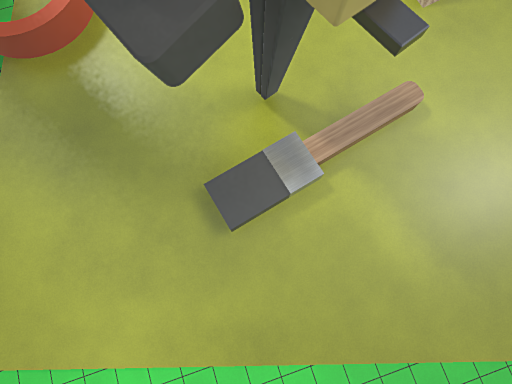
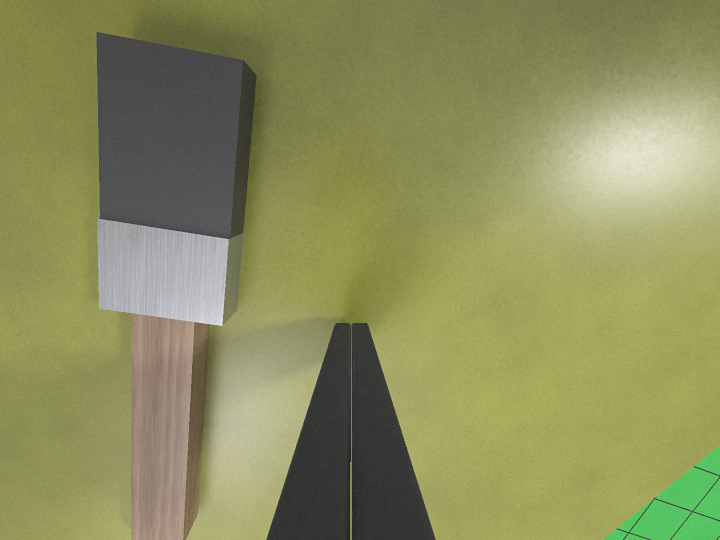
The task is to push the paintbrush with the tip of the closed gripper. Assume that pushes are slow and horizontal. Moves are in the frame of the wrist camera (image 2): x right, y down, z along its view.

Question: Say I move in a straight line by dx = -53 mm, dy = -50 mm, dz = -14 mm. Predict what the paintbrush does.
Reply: It slides, and turns counterclockwise by about 15° (seen from above).
